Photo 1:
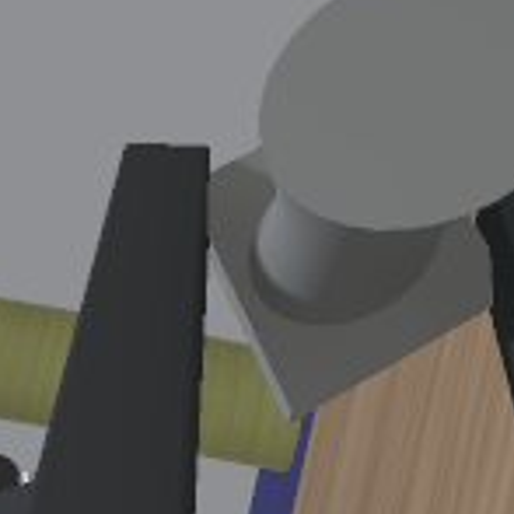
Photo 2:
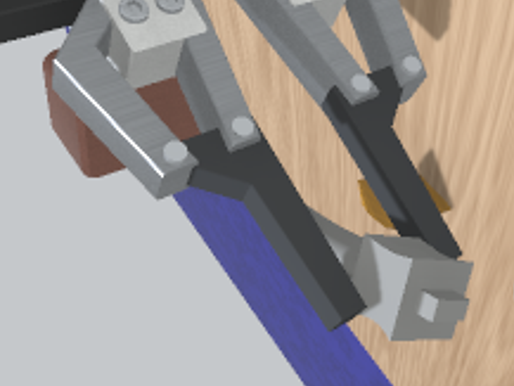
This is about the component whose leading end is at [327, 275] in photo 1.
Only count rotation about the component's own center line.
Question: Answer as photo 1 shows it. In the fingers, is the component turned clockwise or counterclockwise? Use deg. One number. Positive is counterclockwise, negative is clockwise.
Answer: 28
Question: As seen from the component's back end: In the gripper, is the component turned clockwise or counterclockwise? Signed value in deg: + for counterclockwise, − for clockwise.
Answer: 28
